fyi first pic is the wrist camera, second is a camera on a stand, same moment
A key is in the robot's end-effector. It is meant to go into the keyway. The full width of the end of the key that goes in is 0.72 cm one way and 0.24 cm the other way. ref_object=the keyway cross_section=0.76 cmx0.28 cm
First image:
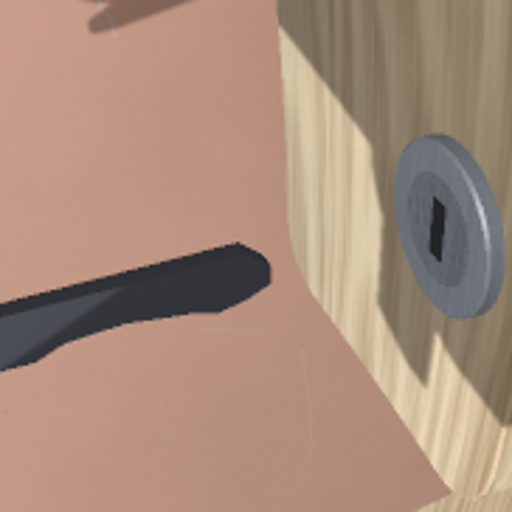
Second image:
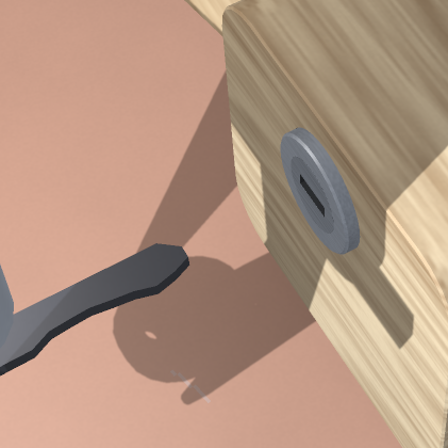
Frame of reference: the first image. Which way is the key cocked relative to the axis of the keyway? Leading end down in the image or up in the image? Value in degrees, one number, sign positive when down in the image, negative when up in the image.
0.6
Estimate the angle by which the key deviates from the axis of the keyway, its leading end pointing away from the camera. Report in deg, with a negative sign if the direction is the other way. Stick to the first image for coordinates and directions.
-0.9
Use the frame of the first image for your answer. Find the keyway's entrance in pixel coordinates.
[437, 229]
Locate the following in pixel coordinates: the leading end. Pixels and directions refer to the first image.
[267, 269]
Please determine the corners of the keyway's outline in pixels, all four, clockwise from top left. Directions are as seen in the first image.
[433, 194], [446, 207], [440, 264], [428, 250]
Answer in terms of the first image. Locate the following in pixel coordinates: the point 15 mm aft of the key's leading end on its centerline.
[138, 303]
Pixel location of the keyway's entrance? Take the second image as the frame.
[312, 195]
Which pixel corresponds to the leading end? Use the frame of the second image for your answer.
[185, 255]
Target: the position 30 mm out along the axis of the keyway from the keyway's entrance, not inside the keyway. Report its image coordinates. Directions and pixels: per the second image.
[139, 279]
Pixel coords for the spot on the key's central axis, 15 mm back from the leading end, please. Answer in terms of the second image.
[97, 300]
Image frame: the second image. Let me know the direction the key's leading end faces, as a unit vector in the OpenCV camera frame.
[0.86, -0.44, 0.27]
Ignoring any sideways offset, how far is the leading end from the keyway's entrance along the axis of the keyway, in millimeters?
21.9 mm
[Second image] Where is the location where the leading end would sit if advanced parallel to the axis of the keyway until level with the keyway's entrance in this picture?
[310, 195]
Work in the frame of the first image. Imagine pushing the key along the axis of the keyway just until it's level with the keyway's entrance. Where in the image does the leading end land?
[434, 222]
